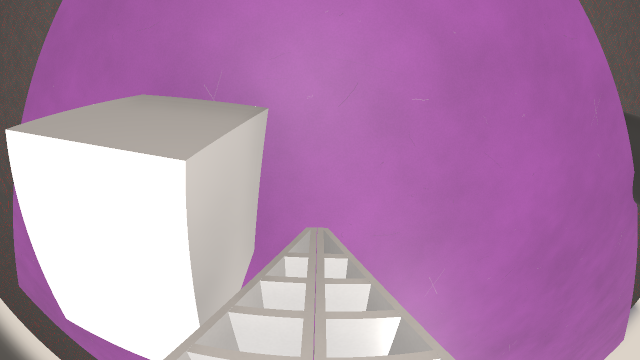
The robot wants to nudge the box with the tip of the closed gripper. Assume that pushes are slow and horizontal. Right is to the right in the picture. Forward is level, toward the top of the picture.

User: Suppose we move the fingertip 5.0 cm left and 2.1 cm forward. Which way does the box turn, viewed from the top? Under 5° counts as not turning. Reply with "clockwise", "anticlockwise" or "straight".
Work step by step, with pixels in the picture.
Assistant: The push goes from [316, 241] to [183, 190].
In the picture, it goes mostly left.
The center of mass is at [156, 211].
The push's line passes above the center of mass.
Pushing left, above the center of mass, turns it counterclockwise.
Answer: anticlockwise

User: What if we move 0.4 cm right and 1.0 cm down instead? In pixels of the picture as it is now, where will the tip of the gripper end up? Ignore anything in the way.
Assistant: [327, 227]

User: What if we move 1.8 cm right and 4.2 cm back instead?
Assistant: [355, 313]

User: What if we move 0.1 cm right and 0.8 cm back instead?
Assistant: [319, 258]

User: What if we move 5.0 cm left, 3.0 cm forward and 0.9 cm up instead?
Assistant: [167, 174]

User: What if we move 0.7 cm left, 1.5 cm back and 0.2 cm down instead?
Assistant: [299, 267]
